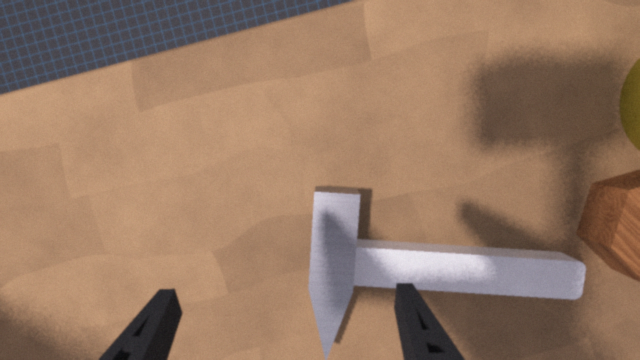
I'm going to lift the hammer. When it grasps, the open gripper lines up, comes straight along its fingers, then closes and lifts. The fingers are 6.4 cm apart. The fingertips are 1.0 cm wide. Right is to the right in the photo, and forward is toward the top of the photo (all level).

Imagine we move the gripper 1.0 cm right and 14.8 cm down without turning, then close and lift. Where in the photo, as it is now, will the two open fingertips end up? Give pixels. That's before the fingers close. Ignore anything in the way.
(274, 208) and (369, 205)

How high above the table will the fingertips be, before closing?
0.7 cm

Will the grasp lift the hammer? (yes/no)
yes
